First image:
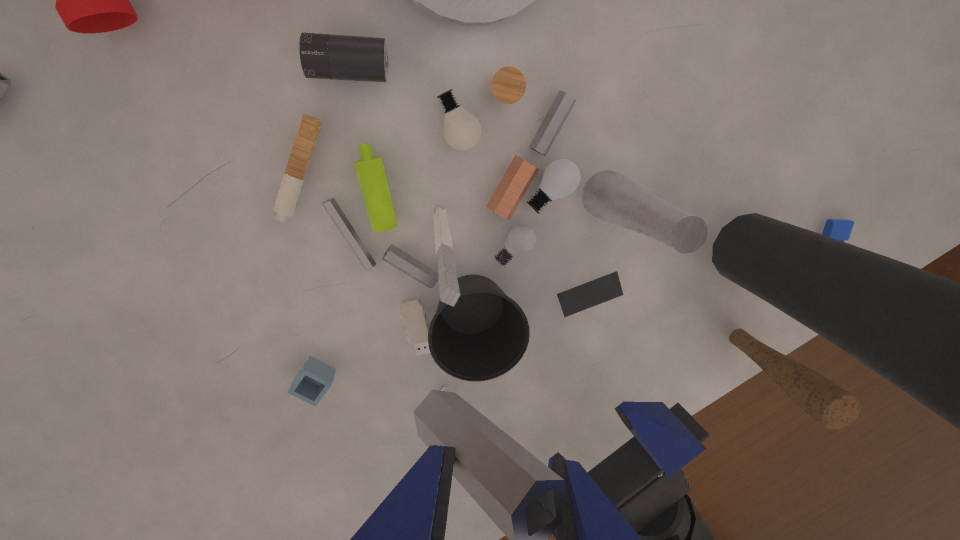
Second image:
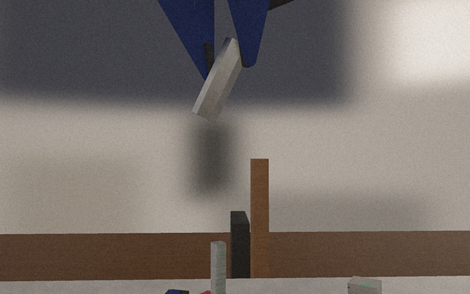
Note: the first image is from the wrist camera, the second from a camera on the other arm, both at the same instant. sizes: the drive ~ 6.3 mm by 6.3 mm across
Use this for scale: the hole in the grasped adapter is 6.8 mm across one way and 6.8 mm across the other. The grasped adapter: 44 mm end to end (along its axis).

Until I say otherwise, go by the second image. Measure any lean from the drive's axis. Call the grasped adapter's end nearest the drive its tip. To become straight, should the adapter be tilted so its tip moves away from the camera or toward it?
It should be tilted so its tip moves toward the camera.
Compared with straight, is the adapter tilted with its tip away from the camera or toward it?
It's tilted with its tip away from the camera.
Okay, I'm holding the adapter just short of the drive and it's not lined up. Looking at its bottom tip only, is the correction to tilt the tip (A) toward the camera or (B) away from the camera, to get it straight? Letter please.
A
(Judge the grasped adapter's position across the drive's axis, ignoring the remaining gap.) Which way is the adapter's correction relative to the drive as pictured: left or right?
Right
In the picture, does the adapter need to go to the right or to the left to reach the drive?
It needs to go to the right.
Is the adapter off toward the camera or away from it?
away
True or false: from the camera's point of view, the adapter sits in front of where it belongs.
False
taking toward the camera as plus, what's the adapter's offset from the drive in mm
-1.3 mm
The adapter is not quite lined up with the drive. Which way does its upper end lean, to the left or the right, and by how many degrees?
To the right, 25°
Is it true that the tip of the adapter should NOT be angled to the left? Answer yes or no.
yes
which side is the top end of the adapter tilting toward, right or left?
right
